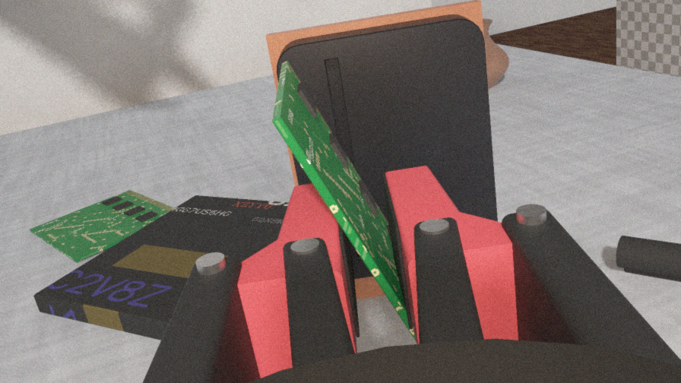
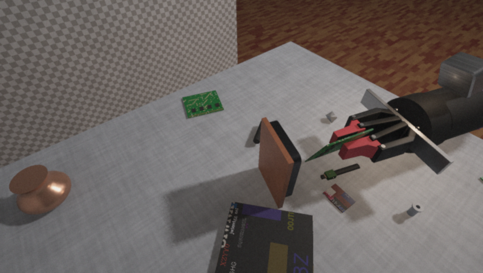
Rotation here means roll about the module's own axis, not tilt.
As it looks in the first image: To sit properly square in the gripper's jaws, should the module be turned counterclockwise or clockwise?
clockwise
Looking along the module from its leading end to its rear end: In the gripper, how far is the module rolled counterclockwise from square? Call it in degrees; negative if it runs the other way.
-21.7
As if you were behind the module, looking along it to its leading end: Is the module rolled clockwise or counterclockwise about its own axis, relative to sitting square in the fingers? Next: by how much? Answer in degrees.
counterclockwise, 21.7°
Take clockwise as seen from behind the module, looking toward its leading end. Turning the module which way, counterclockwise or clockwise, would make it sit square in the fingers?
clockwise
